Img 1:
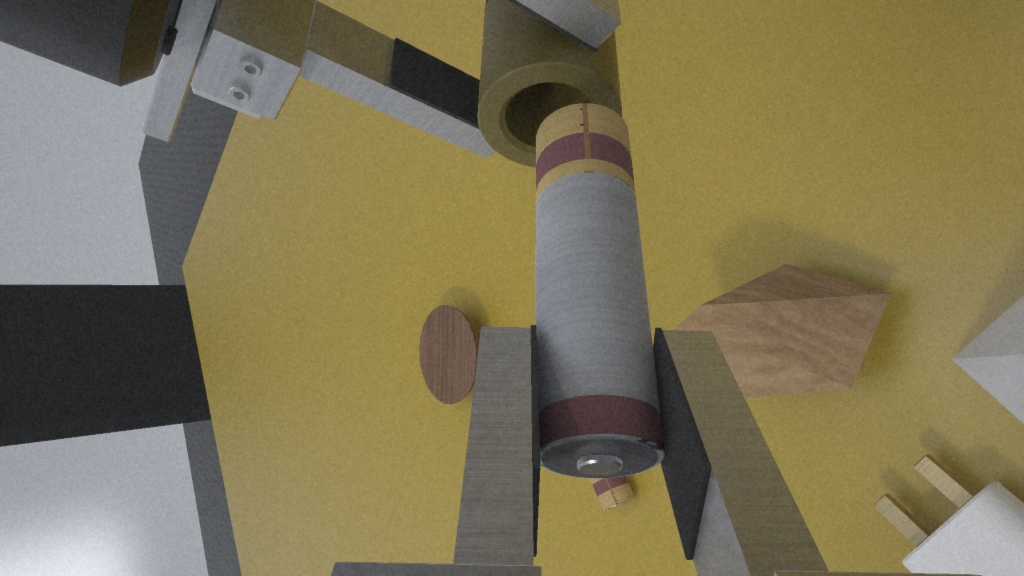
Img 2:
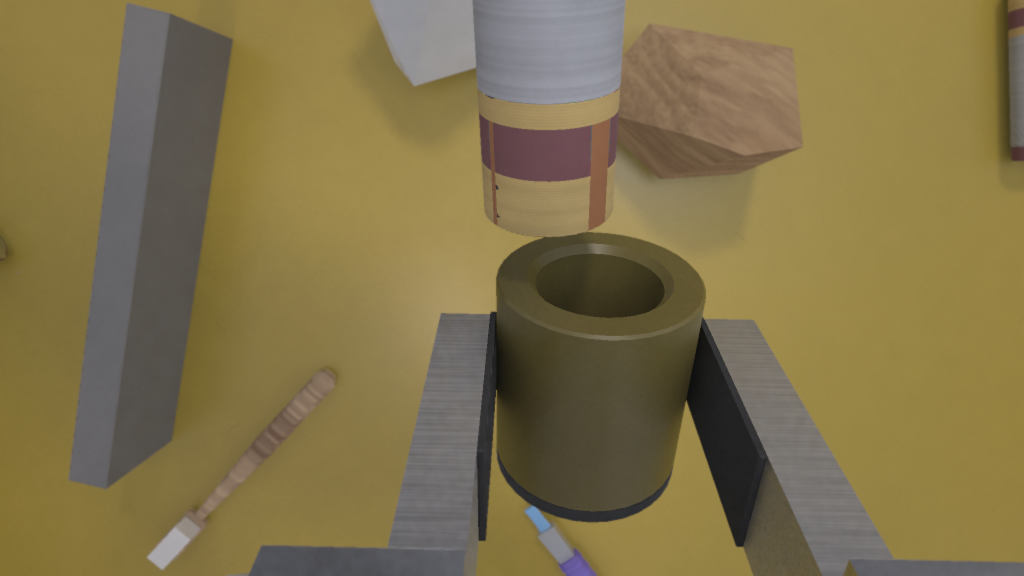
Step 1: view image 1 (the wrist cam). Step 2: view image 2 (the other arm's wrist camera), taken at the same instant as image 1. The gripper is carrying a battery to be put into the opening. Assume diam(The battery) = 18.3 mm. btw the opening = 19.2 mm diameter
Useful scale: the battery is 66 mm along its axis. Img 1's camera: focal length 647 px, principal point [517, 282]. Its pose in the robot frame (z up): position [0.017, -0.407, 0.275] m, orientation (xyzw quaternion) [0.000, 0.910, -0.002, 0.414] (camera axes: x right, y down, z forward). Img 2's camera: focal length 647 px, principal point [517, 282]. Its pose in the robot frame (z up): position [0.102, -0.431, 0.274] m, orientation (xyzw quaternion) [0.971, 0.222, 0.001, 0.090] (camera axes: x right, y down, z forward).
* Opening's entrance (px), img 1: [549, 121]
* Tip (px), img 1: [582, 138]
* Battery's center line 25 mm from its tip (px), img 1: [587, 237]
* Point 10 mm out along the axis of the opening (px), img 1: [549, 156]
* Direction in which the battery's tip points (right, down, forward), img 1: [0.02, -0.83, 0.56]
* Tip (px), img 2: [548, 208]
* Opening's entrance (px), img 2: [600, 277]
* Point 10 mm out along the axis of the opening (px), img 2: [605, 215]
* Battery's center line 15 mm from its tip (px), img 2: [548, 104]
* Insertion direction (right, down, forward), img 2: [-0.02, 0.86, 0.51]
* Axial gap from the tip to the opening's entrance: 10.1 mm
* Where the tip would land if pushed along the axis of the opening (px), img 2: [545, 269]
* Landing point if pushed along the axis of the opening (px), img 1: [580, 102]
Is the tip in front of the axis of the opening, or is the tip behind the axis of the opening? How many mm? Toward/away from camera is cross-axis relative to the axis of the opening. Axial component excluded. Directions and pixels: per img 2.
Behind, 1.1 mm
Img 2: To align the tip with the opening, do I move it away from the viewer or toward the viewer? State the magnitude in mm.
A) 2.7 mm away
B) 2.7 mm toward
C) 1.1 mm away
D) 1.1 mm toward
D
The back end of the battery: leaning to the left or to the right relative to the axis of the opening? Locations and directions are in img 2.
Left
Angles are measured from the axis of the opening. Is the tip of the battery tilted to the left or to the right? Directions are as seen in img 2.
The tip is tilted to the right.
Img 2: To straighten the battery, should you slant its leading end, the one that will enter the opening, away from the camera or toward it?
toward
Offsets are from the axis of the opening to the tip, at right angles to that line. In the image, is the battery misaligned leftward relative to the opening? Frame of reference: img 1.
No
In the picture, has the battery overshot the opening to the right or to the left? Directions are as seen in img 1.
It has overshot to the right.
